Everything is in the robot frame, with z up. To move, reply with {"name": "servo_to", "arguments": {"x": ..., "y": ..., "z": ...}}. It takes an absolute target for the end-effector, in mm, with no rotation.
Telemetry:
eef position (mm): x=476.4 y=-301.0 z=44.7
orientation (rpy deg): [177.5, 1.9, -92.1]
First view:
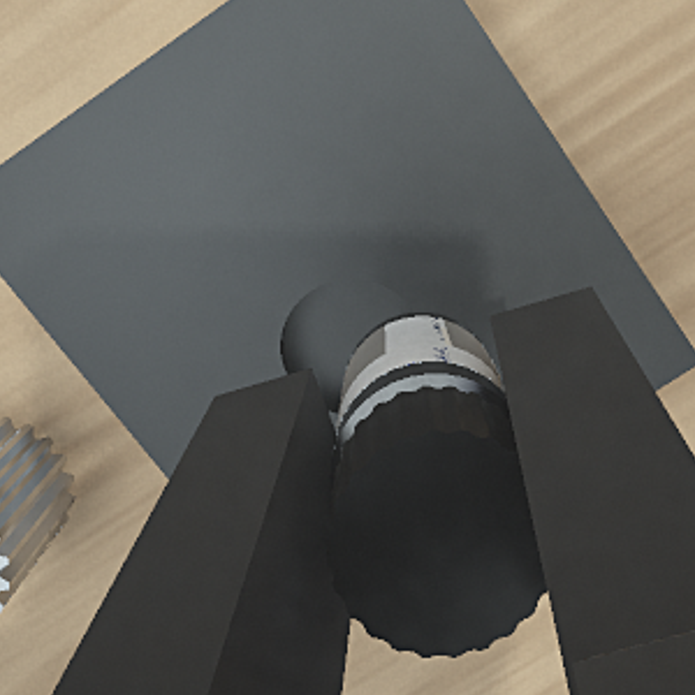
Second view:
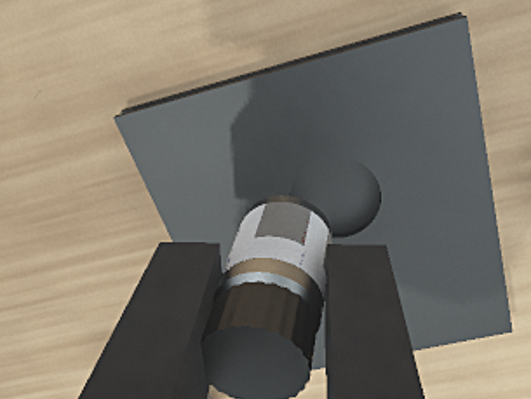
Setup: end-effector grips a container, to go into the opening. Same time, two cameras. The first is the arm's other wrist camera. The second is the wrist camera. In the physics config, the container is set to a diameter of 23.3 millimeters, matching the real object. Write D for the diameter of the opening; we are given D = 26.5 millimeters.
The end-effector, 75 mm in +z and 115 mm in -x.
{"name": "servo_to", "arguments": {"x": 361.4, "y": -301.0, "z": 119.7}}
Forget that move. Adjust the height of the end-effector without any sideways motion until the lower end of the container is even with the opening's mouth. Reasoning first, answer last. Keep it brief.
Now at x=476.4 y=-301.0 z=44.7
Move by x=0.0 y=0.0 z=-20.1
x: 476.4 + 0.0 = 476.4
y: -301.0 + 0.0 = -301.0
z: 44.7 - 20.1 = 24.6
So: {"name": "servo_to", "arguments": {"x": 476.4, "y": -301.0, "z": 24.6}}
